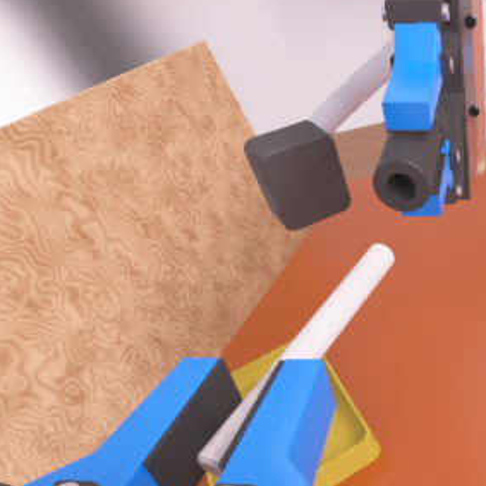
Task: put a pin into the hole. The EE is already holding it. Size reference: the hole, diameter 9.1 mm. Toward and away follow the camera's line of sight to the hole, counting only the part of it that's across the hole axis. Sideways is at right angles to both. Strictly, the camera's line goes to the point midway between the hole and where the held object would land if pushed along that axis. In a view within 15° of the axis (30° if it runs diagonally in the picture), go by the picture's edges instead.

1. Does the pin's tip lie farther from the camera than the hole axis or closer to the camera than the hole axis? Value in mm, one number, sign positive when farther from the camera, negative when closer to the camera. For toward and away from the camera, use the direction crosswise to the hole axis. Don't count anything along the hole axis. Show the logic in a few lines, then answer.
Tip at (383,253), hole at (401,187)
Gap along the axis ≈ 23.5 mm
Pushed straight in, it lands at (397,205)
Its miss has a component of 18.4 px farther from the camera
Scale that way ≈ 2.82 px/mm
Offset = 18.4 / 2.82 = 6.5 mm
Answer: +6.5
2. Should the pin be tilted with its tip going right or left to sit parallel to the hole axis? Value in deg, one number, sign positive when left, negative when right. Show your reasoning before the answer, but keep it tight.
Tip at (383,253)
50 mm back along its center line: (276,387)
If it were straight, that would be at (343,399)
The difference has a component of 68.9 px left
At about 4.89 px/mm, that's 68.9 / 4.89 = 14.1 mm
Its rear end leans asin(14.1 / 50) = 16° that way, so its tip points right
Answer: +16
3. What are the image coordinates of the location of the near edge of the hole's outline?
(404,174)
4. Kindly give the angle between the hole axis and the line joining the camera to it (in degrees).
33°
